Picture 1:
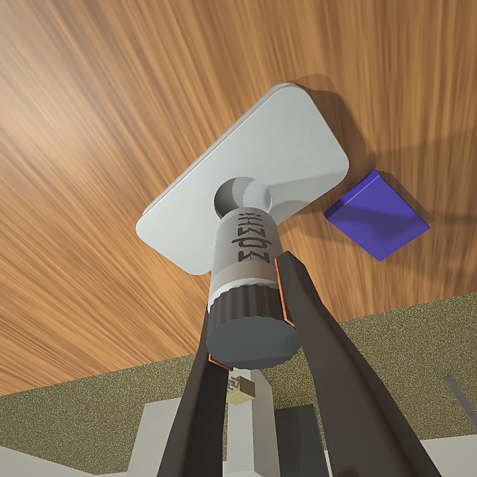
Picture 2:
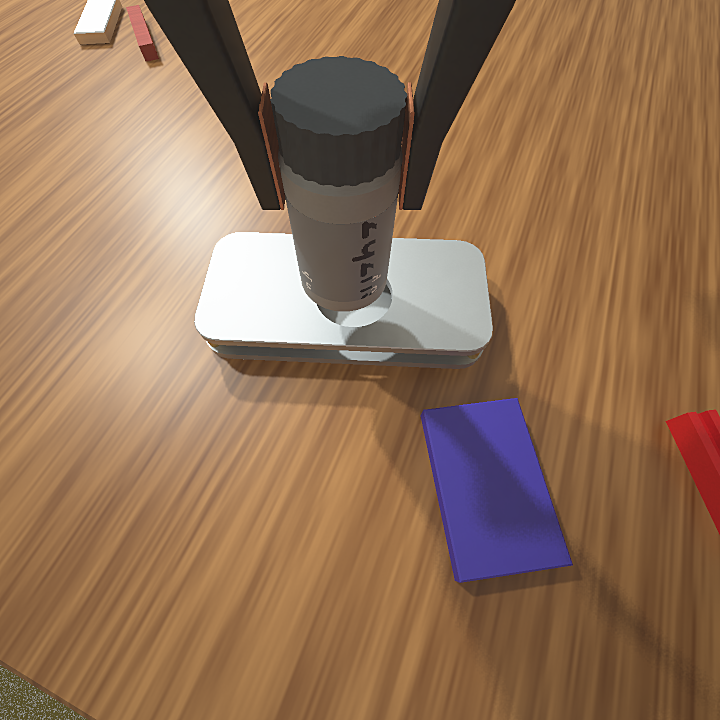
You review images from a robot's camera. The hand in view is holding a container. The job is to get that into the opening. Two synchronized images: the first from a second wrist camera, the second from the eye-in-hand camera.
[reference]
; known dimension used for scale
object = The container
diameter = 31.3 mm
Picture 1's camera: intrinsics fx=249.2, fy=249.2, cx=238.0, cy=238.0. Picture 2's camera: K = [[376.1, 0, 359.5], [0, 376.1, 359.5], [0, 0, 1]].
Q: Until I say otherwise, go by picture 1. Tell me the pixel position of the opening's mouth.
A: [242, 204]

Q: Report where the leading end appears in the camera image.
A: [246, 231]

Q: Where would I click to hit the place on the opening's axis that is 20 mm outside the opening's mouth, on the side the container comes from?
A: [243, 223]

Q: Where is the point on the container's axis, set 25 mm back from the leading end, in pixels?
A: [248, 263]

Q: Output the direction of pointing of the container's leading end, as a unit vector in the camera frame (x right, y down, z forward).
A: [-0.01, -0.58, 0.81]

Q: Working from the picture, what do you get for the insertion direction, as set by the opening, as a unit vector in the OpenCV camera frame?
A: [0.00, -0.60, 0.80]

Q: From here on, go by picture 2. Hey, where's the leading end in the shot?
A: [344, 279]

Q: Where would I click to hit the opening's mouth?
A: [353, 293]

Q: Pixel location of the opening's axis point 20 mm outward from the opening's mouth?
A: [353, 261]

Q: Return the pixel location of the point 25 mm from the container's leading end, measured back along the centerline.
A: [342, 227]

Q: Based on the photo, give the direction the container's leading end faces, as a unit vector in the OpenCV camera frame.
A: [-0.02, 0.45, 0.89]

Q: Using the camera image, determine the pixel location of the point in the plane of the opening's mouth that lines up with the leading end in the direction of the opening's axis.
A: [345, 305]

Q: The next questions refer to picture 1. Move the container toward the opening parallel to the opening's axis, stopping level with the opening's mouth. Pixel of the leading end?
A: [246, 214]

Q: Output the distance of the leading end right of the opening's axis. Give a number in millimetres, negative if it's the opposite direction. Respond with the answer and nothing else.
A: 1.6

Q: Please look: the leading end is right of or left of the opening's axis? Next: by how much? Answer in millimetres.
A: 1.6 mm right

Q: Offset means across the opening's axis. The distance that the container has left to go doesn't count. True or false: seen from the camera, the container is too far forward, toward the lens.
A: False

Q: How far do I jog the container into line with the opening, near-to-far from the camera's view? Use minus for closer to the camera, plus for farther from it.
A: -6.7 mm

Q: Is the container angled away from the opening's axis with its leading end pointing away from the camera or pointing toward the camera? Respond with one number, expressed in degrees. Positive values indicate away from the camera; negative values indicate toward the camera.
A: 1
